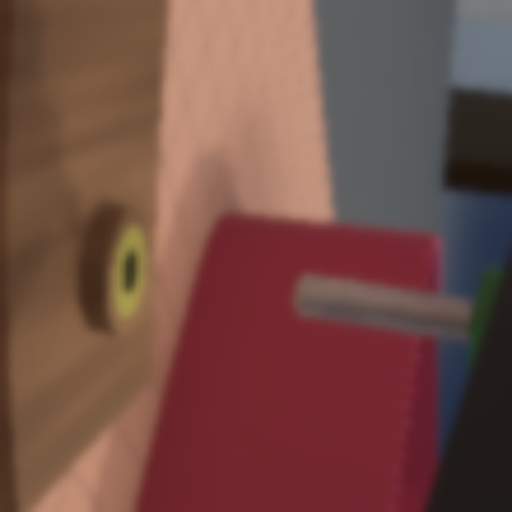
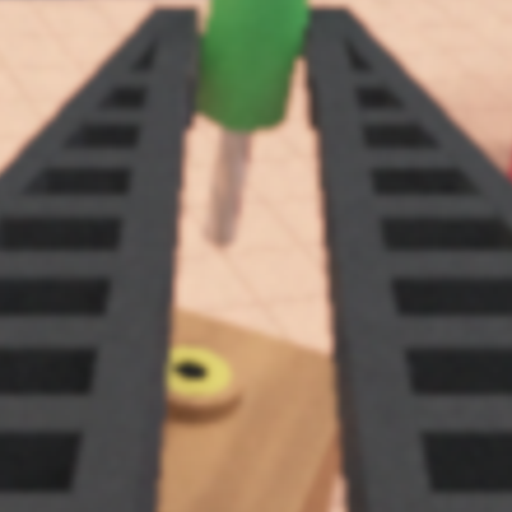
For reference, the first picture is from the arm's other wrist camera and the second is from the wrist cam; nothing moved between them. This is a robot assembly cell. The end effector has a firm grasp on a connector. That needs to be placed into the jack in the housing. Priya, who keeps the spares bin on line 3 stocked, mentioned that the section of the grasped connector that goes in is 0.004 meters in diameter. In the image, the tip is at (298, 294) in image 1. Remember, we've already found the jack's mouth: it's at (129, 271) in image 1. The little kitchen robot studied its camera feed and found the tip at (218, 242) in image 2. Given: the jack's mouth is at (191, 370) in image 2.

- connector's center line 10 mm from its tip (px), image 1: (396, 309)
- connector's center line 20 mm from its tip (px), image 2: (243, 92)
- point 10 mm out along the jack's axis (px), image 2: (203, 299)
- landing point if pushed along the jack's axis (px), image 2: (197, 368)
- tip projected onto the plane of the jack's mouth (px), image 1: (132, 274)
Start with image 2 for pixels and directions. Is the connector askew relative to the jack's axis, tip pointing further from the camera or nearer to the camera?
further
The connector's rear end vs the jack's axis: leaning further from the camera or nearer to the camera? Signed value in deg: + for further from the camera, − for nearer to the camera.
-5
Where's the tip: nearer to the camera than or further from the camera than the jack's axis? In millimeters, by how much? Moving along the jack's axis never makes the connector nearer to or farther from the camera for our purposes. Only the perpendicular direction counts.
0.6 mm further
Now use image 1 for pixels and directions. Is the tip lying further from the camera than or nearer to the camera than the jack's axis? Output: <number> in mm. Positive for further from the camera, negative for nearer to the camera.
0.9
